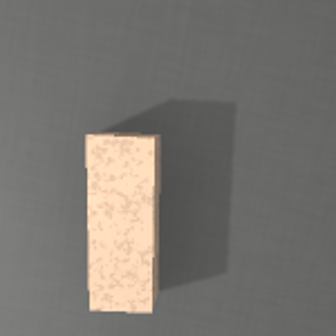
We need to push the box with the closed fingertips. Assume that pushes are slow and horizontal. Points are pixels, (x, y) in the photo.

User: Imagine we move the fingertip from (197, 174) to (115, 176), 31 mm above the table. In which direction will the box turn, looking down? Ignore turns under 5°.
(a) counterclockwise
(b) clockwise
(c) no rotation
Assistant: a

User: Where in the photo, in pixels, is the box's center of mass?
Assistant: (125, 221)

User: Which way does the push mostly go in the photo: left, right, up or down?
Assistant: left
